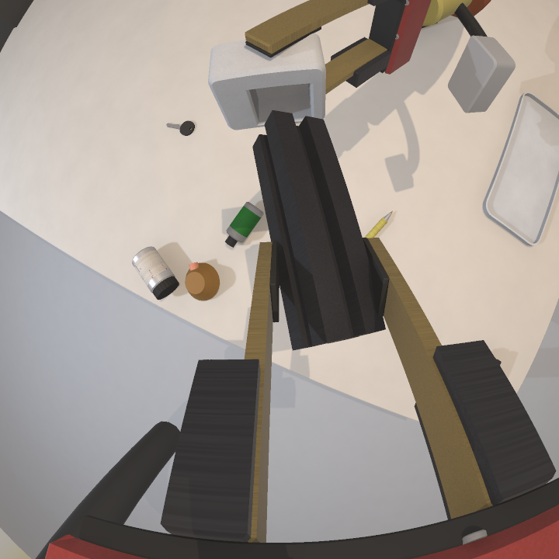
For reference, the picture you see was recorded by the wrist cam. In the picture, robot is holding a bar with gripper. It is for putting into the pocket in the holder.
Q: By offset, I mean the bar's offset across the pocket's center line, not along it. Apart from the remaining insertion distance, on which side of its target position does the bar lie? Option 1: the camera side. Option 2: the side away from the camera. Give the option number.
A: 2
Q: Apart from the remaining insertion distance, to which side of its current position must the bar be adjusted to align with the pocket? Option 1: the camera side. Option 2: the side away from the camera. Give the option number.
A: 1
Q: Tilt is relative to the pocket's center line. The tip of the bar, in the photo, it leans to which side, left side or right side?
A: left
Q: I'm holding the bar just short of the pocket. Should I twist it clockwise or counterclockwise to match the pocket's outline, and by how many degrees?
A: Counterclockwise, 30 degrees.
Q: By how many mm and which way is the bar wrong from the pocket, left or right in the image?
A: 1.4 mm right
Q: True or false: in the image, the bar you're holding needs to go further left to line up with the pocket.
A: True
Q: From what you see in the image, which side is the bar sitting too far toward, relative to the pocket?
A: The right
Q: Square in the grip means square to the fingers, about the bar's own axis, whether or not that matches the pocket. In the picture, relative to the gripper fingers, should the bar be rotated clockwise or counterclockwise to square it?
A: It should be rotated counterclockwise.
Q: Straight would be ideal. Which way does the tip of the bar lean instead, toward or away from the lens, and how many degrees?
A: Away from the lens, 7°
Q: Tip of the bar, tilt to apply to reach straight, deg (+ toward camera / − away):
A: 7°
